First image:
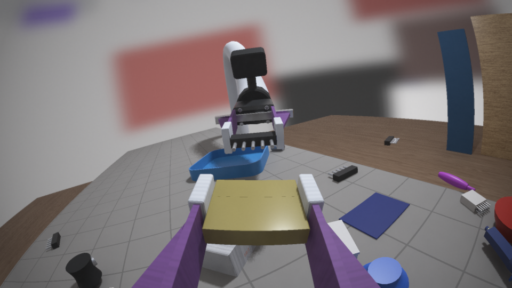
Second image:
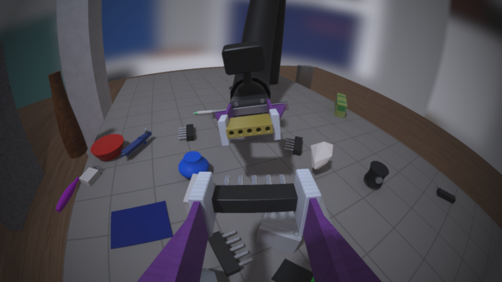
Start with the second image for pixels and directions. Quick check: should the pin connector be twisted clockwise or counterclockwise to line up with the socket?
counterclockwise
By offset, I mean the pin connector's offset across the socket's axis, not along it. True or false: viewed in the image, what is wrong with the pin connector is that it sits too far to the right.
True
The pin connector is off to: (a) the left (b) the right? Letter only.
b
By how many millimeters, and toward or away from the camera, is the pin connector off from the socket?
6 mm away from the camera.
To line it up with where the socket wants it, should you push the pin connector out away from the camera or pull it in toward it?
Pull in
